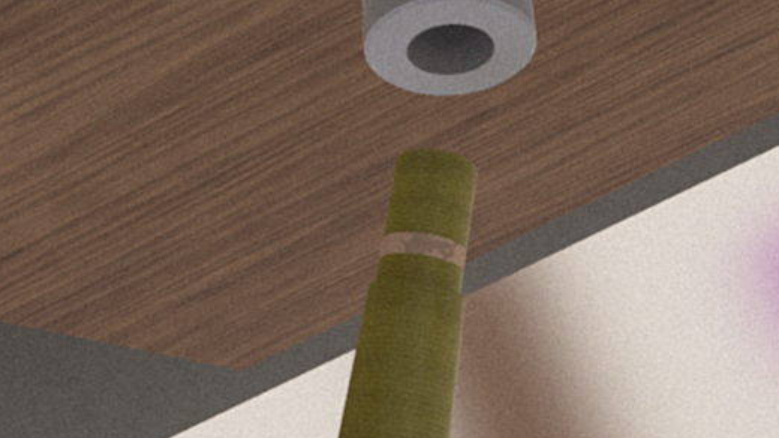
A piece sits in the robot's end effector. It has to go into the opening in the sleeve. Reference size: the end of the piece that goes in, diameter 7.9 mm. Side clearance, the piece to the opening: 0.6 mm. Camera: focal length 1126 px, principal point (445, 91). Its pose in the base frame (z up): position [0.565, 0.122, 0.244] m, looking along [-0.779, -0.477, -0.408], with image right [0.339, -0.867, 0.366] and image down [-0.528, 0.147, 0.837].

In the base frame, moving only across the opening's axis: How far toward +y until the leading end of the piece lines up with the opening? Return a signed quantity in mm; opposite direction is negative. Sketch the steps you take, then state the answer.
Move to the right ≈ 2.1 mm, along [0.37, -0.88, 0.31]
Move further from the camera ≈ -0.8 mm, along [-0.93, -0.35, 0.12]
y: 2.1 × -0.88 + -0.8 × -0.35 = -1.6 mm
=> -1.6
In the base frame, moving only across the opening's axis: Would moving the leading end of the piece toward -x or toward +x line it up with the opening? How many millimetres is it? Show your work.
Move to the right ≈ 2.1 mm, along [0.37, -0.88, 0.31]
Move further from the camera ≈ -0.8 mm, along [-0.93, -0.35, 0.12]
x: 2.1 × 0.37 + -0.8 × -0.93 = 1.5 mm
=> +x, 1.5 mm
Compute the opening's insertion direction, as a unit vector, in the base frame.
[0.00, -0.33, -0.94]
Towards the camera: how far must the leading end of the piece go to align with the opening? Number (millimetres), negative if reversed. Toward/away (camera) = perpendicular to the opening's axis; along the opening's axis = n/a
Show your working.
Tip at (437, 164), opening at (450, 50)
Gap along the axis ≈ 12.6 mm
Pushed straight in, it lands at (430, 56)
Its miss has a component of 4.5 px further from the camera
Scale that way ≈ 5.61 px/mm
Offset = 4.5 / 5.61 = 0.8 mm
=> +0.8
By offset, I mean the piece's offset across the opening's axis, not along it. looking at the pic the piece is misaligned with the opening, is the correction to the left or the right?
to the right
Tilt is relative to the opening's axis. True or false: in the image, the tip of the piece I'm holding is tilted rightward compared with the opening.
True
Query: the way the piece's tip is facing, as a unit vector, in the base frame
[0.19, -0.46, -0.87]
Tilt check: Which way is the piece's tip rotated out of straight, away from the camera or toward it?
The tip is rotated 7° toward the camera.
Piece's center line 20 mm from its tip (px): (404, 372)
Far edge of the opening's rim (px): (452, 74)
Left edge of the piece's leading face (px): (396, 159)
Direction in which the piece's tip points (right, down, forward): [0.14, -0.89, 0.43]
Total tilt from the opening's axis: 14°
